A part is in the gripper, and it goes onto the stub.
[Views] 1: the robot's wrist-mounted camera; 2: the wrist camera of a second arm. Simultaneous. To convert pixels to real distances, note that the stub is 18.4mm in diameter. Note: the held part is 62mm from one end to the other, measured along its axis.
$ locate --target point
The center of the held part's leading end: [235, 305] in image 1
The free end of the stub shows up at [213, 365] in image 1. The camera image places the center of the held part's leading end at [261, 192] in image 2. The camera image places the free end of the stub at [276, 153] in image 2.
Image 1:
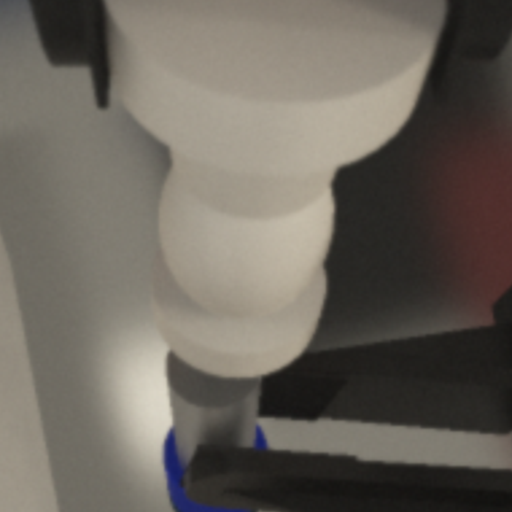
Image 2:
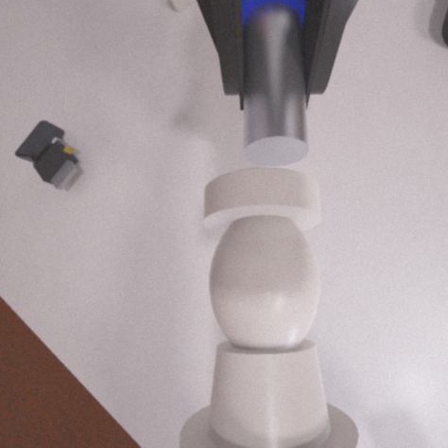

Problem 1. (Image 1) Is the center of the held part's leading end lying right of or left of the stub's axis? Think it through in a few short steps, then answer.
Leading end at [235, 305], stub at [213, 365]
Gap along the axis ≈ 13.1 mm
Pushed straight on, it lands at [234, 343]
Its miss has a component of 20.9 px right
Scale that way ≈ 5.23 px/mm
Offset = 20.9 / 5.23 = 4.0 mm
Final answer: right

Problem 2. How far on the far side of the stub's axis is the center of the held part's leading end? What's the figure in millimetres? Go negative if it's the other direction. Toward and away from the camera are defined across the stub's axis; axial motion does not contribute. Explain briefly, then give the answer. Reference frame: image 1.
Image 1: leading end at [235, 305], stub at [213, 365]
Image 2: leading end at [261, 192], stub at [276, 153]
Let g be the gap along the axis, d the offset away from image 1's camera, and s the offset to the right in image 1
s ≈ 4.0 mm
In image 1 it looks 10.5 mm out along the axis: 0.49 g + 0.87 d - 0.02 s = 10.5
In image 2 it looks 9.7 mm out along the axis: 0.9 g - 0.05 d - 0.44 s = 9.7
Solving: g = 13.0 mm, d = 4.8 mm
Final answer: 4.8

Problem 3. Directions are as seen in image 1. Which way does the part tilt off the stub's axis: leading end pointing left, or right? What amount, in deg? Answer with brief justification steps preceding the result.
Leading end at [235, 305]
50 mm back along its center line: [264, 69]
If it were straight, that would be at [241, 67]
The difference has a component of 22.2 px right
At about 8.47 px/mm, that's 22.2 / 8.47 = 2.6 mm
Its back end leans asin(2.6 / 50) = 3° that way, so its leading end points left
Final answer: 3 deg left
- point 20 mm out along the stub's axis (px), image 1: [212, 306]
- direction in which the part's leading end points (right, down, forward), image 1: [-0.06, 0.43, 0.90]
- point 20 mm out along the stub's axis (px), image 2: [278, 221]
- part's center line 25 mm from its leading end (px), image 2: [264, 291]
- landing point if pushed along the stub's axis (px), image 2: [260, 146]
